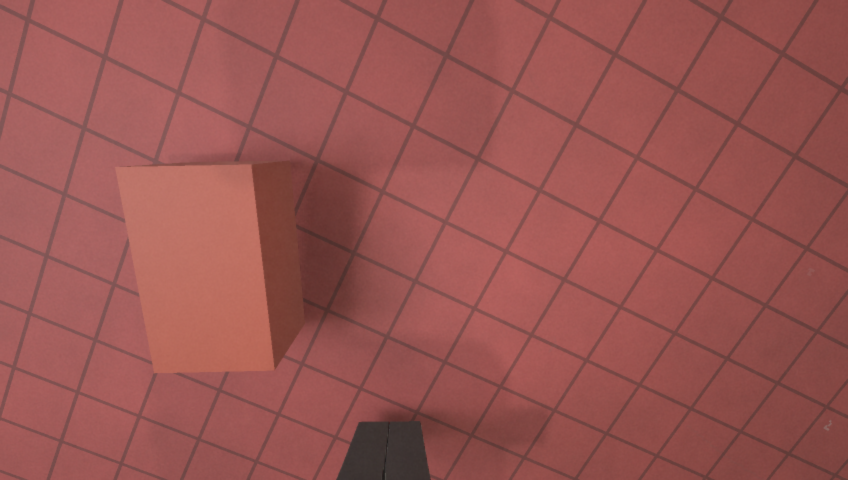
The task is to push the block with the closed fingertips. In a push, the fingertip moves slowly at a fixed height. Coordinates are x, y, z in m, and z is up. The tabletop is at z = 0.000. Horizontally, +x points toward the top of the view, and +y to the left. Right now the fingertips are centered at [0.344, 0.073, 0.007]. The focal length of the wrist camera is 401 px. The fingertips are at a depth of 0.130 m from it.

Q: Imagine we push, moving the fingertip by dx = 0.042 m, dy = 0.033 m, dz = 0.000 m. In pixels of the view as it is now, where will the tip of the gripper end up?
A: [278, 317]

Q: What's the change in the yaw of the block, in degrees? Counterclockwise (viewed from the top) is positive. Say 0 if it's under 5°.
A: 0
